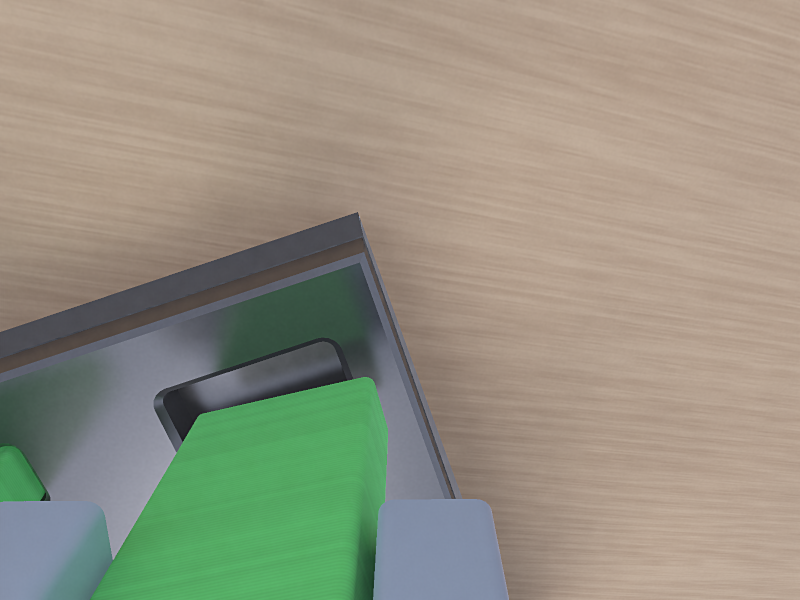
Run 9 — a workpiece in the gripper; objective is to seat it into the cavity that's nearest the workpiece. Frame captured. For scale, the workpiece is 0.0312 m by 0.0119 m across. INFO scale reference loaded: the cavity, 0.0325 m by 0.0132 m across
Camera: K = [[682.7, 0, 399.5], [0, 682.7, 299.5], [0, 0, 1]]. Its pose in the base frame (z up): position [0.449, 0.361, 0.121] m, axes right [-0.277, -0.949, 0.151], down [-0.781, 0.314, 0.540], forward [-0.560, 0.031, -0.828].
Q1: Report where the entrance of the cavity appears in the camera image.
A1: [257, 401]
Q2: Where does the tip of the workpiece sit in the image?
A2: [292, 425]
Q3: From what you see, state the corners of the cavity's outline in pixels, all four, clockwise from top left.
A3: [156, 398], [330, 341], [355, 404], [187, 459]
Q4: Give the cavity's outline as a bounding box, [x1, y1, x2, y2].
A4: [156, 341, 355, 459]
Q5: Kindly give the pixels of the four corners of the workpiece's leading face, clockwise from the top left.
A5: [197, 416], [370, 376], [387, 434], [219, 470]
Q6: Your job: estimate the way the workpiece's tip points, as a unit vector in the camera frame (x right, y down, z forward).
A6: [0.01, -0.32, 0.95]
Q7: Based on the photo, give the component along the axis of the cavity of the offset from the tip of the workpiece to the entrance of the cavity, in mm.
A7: 7
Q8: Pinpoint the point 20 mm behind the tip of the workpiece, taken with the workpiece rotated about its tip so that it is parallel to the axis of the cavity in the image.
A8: [283, 496]
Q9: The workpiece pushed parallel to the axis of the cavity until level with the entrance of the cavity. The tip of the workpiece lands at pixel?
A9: [295, 404]
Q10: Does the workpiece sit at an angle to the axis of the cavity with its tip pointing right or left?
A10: Right
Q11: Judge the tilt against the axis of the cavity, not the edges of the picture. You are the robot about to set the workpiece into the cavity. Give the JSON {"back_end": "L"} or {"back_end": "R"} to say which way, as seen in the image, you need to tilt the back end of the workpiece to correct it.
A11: {"back_end": "R"}
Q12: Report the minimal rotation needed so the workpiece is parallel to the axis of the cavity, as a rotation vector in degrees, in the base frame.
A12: [4, -2, -1]
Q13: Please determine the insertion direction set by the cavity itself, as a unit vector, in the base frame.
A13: [-0.24, 0.00, -0.97]
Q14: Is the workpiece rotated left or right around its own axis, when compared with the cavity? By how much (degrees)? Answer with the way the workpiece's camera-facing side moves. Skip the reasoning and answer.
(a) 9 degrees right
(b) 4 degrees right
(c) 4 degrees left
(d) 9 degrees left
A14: b
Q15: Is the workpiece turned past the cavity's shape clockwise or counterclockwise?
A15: clockwise
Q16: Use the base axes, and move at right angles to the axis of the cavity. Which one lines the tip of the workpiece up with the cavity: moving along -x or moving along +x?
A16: +x
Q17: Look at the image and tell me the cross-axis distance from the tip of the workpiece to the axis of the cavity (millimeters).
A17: 7
